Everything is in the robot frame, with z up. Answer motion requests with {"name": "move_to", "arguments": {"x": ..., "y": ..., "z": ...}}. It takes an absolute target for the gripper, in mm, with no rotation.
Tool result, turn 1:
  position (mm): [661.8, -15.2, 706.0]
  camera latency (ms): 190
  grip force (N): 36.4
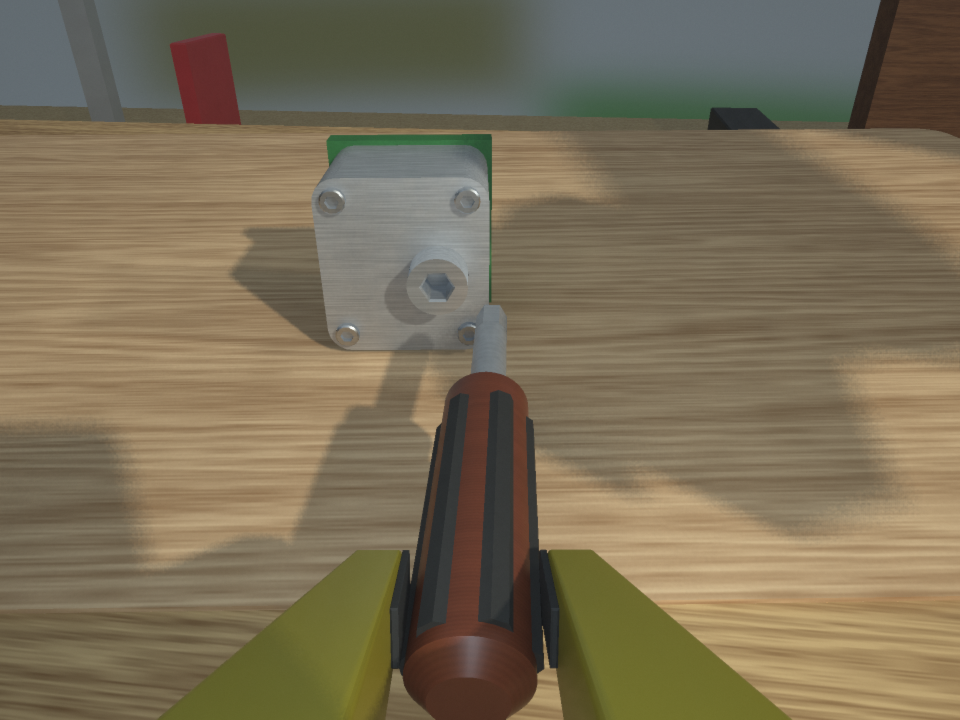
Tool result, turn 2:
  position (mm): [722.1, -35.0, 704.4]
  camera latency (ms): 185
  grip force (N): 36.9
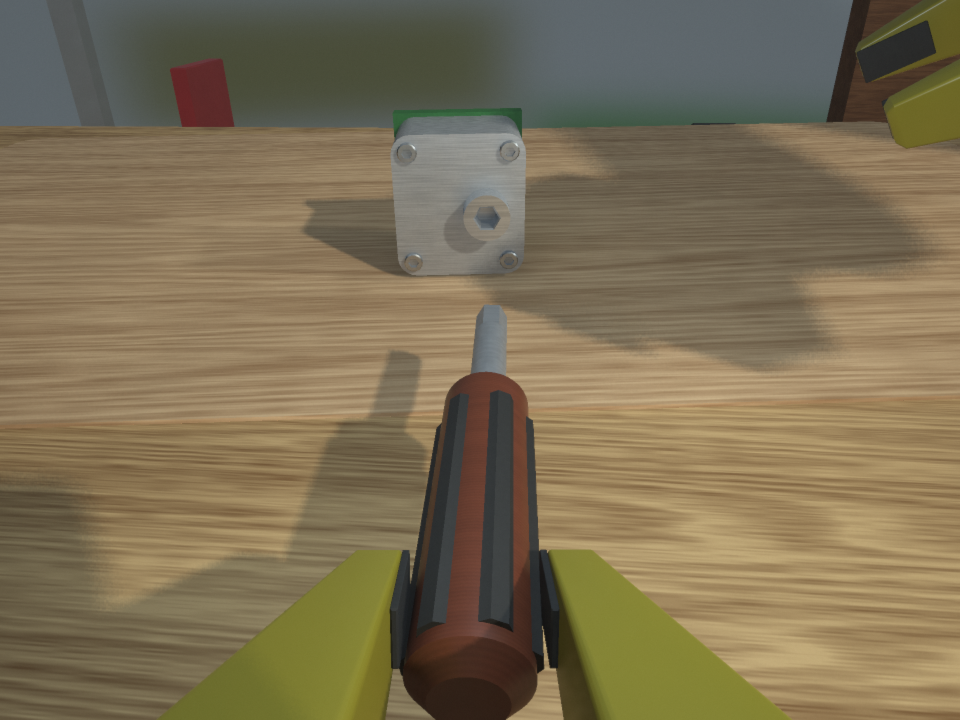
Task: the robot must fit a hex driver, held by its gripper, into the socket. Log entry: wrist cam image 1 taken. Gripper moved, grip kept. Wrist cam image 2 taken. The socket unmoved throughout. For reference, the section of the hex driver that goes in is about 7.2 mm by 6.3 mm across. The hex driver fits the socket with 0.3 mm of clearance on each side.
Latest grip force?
36.9 N
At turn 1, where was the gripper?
[661.8, -15.2, 706.0]
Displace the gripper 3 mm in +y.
{"name": "move_to", "arguments": {"x": 722.1, "y": -32.0, "z": 704.4}}
